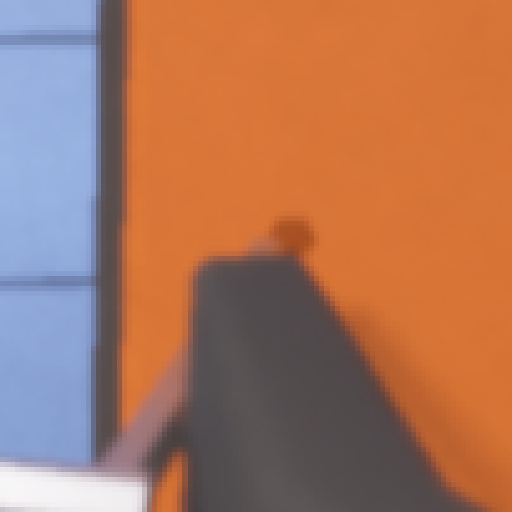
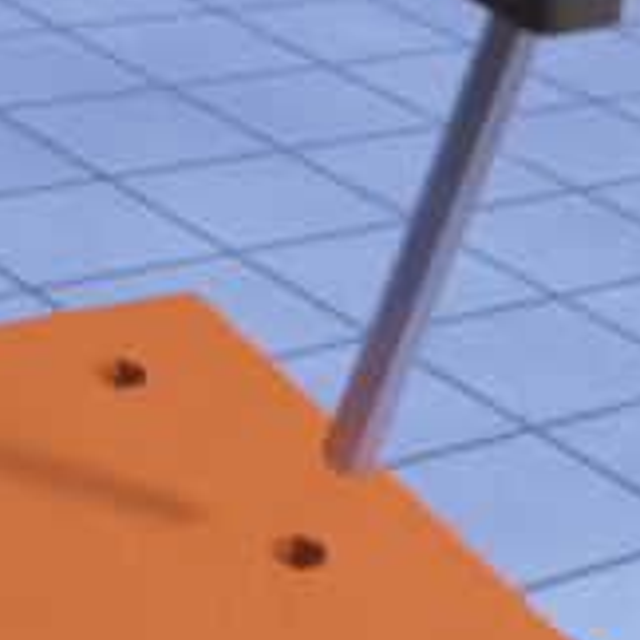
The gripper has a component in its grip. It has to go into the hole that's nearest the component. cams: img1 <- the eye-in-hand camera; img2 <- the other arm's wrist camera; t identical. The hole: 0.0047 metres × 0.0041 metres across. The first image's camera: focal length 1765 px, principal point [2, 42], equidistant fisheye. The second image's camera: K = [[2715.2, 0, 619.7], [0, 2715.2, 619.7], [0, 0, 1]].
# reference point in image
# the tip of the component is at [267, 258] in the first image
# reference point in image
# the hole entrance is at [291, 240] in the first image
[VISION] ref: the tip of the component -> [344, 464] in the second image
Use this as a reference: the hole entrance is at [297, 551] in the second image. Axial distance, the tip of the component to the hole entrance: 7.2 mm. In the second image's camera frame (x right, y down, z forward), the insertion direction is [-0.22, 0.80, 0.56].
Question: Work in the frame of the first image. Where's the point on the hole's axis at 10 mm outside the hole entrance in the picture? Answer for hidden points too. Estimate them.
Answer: [300, 271]
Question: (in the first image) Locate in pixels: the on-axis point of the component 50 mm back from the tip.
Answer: [115, 497]
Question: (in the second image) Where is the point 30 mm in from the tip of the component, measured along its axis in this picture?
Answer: [493, 79]
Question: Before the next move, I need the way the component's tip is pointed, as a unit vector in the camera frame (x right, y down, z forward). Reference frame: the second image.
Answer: [-0.37, 0.84, 0.40]
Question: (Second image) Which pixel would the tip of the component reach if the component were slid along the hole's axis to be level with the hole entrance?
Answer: [328, 546]
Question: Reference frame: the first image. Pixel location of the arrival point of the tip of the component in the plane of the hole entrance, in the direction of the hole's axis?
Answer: [262, 236]
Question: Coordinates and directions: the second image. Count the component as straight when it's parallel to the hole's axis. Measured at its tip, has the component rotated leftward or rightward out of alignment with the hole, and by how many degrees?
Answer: Leftward, 9°
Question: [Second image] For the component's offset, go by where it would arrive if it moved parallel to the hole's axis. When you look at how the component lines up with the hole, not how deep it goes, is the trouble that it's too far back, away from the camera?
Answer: Yes
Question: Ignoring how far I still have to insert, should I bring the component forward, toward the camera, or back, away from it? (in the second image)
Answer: I should bring it forward.
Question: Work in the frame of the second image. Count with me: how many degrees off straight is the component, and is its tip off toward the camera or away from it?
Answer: 9 degrees, toward the camera.
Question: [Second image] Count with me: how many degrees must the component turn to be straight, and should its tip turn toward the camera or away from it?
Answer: 9 degrees, away from the camera.
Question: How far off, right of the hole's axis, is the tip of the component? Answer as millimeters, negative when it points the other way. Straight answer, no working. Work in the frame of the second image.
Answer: +2
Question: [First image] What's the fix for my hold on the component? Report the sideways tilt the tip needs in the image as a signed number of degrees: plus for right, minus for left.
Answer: -13°
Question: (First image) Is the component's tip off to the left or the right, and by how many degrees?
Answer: The right, 13°
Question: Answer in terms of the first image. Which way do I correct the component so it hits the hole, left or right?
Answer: right
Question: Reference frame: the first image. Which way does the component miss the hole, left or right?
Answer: left
